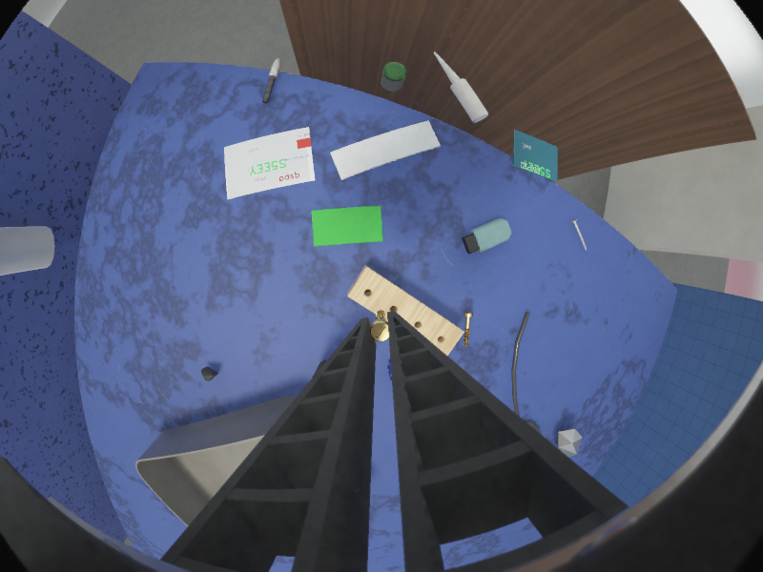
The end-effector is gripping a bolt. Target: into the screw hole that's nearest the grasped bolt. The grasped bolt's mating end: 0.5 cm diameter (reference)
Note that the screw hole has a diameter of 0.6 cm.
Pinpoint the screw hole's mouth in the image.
[368, 293]
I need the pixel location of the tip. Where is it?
[380, 314]
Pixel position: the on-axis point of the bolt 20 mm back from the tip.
[380, 323]
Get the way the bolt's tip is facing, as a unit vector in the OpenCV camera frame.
[0.00, -0.13, 0.99]
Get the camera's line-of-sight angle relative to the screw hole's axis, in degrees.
10.2
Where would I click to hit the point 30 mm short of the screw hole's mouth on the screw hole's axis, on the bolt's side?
[370, 299]
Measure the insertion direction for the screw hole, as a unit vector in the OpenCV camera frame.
[-0.10, -0.14, 0.98]
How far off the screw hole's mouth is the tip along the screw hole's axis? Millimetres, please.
Unclear when looking along the axis: probably 70 to 94 mm. A side view would help.
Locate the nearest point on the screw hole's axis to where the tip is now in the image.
[376, 316]
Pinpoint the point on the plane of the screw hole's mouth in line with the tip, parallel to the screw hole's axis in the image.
[371, 291]
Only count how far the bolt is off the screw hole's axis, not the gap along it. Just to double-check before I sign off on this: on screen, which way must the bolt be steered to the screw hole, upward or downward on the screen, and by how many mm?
Downward, 1 mm
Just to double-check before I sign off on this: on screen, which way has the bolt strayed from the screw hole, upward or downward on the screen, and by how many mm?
Upward, 1 mm
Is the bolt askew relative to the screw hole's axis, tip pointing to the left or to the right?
right
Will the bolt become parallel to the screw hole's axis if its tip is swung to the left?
yes
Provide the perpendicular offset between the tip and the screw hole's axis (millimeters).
3
